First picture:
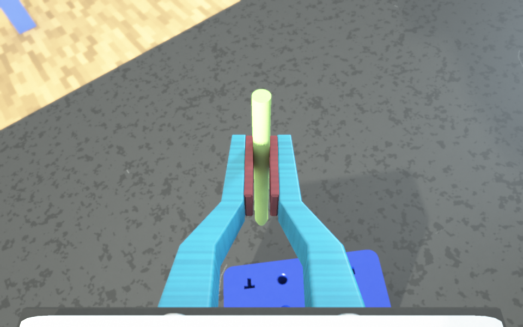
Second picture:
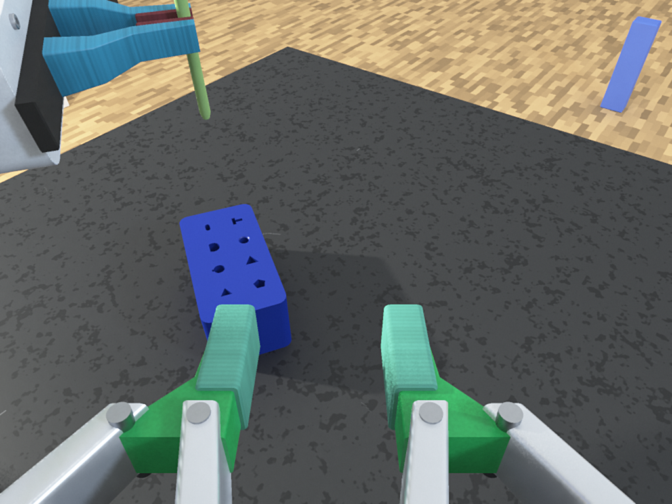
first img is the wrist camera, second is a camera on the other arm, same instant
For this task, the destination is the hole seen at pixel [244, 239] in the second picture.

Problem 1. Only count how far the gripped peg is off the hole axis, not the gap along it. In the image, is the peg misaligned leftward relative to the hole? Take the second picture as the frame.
Yes
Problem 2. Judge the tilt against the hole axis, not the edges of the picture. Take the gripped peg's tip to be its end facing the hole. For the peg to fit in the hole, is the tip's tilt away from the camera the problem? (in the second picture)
Yes
